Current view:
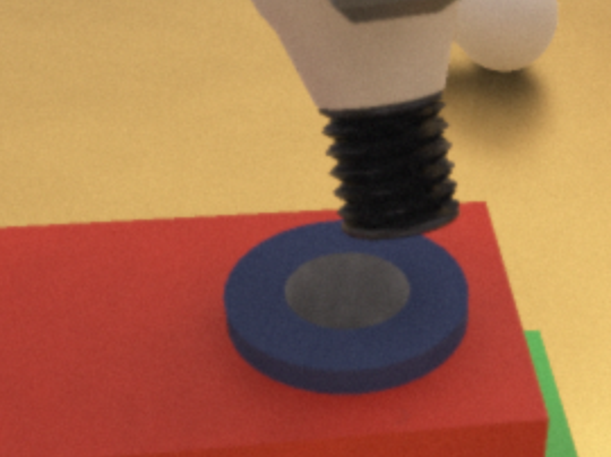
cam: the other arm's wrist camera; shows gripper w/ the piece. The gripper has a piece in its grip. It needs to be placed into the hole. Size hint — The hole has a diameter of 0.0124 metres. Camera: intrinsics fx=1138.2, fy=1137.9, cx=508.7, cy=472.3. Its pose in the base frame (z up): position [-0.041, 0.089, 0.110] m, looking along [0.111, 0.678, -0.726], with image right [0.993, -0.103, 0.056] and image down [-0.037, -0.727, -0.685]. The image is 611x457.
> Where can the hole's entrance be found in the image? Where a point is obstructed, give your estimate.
(347, 289)
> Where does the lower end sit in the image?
(401, 223)
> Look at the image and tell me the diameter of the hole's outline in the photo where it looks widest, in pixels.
124 px
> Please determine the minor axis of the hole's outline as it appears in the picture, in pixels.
76 px
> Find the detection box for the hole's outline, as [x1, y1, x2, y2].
[284, 252, 409, 329]
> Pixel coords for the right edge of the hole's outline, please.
(409, 288)
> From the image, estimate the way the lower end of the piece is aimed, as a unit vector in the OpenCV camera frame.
[0.12, 0.88, 0.46]
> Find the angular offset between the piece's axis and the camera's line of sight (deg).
76°
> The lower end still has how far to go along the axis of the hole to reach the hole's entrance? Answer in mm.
7 mm
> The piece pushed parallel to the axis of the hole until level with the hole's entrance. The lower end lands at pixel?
(402, 283)
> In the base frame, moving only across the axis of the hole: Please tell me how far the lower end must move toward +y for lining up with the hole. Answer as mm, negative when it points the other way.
-1
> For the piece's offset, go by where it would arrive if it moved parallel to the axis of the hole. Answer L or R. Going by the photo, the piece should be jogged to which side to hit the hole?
L
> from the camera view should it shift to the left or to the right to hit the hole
to the left
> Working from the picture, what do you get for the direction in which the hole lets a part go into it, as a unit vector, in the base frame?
[0.00, 0.00, -1.00]
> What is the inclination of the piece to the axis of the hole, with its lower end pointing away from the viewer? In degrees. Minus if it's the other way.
-20
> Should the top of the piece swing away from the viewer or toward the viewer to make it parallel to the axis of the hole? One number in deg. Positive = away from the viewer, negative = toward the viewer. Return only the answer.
-20
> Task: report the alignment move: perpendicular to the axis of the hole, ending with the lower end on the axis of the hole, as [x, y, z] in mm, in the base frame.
[-5.5, -0.8, 0.0]
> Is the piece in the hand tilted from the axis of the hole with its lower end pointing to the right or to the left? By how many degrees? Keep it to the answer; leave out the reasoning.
Right, 8°
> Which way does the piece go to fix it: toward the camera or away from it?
Toward the camera, 1 mm.
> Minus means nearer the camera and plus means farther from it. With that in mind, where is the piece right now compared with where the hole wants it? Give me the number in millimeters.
+1 mm
